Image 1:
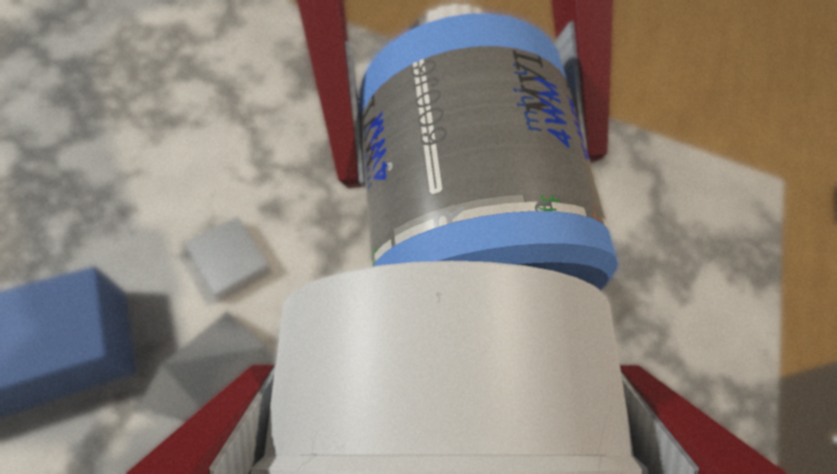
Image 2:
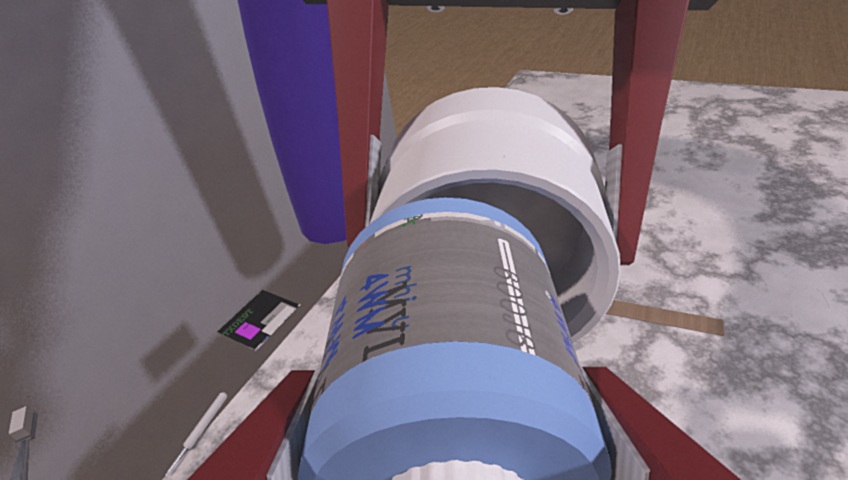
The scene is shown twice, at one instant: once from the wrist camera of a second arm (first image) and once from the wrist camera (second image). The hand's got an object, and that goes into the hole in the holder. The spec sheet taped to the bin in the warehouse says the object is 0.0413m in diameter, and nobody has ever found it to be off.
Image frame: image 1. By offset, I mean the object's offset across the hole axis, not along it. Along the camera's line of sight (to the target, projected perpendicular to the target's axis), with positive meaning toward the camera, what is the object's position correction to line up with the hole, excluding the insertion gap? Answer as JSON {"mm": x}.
{"mm": -1.0}
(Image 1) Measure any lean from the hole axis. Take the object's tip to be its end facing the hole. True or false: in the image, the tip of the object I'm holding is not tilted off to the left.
True
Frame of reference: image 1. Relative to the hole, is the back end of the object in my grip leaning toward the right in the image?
No
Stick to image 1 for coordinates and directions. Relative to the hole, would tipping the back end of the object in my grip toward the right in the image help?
Yes
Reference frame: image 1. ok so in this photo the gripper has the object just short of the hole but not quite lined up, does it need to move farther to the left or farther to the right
farther to the left
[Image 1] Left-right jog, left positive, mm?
8.9 mm
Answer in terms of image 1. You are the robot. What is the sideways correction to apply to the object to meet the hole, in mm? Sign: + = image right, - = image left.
-8.9 mm
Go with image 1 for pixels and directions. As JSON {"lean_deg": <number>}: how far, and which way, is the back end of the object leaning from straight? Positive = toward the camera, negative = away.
{"lean_deg": 2}
